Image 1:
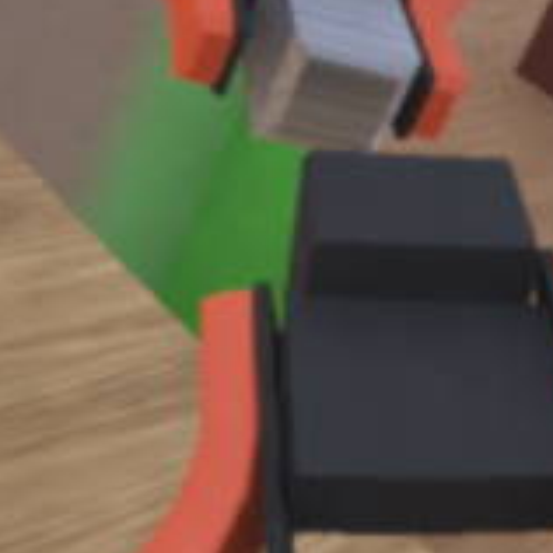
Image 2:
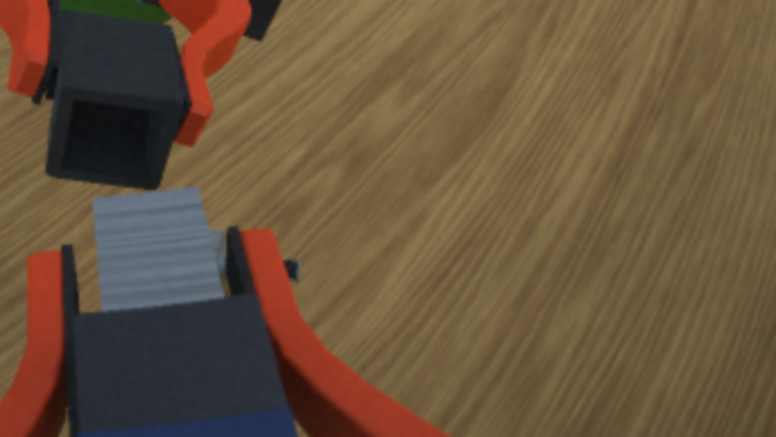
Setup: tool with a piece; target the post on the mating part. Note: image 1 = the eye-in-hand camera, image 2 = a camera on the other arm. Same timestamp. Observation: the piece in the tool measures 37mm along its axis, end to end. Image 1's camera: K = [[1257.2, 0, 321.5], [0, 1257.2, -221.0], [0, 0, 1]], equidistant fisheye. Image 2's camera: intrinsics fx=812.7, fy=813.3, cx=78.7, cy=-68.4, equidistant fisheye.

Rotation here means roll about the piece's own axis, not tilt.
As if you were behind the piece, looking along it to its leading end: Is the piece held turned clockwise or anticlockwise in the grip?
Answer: Clockwise
